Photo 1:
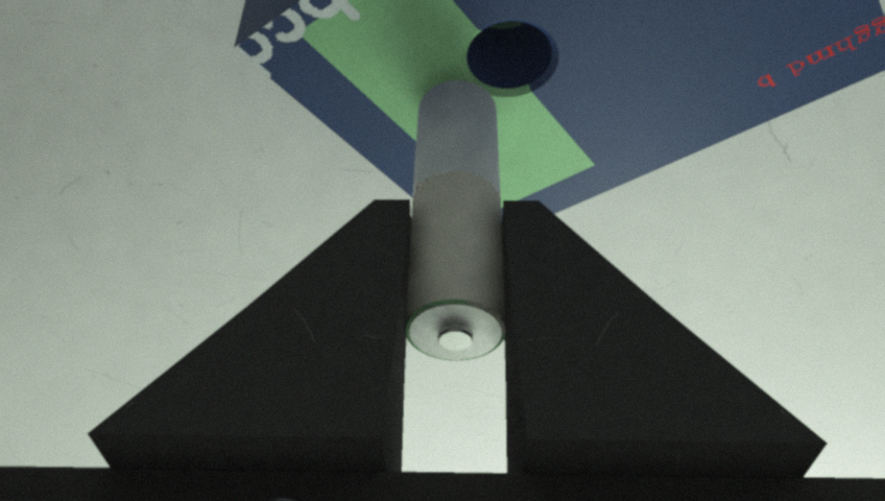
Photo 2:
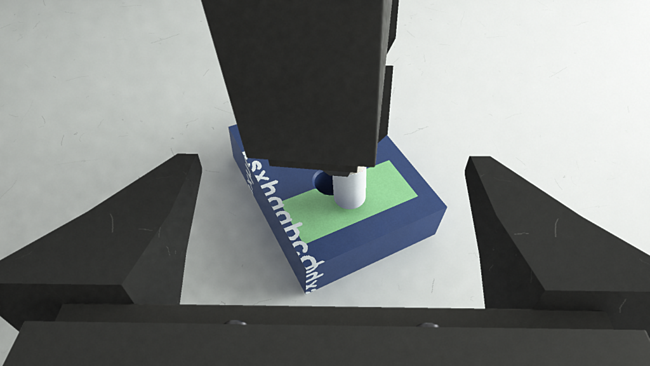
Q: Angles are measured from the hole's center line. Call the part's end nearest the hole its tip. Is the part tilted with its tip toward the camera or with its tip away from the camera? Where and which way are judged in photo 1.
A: It's tilted 6° with its tip away from the camera.
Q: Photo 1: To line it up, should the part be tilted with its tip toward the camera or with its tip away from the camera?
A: Tilt it 6° with its tip toward the camera.
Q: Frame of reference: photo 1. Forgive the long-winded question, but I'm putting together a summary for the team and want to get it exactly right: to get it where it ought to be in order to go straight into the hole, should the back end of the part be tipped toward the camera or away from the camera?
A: Away
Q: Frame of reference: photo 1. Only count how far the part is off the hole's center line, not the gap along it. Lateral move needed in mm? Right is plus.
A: 9.6 mm
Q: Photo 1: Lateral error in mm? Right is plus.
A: -9.6 mm
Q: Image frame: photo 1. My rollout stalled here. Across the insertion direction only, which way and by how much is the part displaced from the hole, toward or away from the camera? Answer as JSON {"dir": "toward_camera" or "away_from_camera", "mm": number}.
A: {"dir": "away_from_camera", "mm": 9.4}
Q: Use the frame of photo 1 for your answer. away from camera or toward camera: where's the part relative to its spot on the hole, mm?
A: away from camera, 9.4 mm
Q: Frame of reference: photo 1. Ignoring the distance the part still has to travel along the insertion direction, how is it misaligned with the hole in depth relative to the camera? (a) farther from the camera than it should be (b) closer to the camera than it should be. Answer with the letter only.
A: a
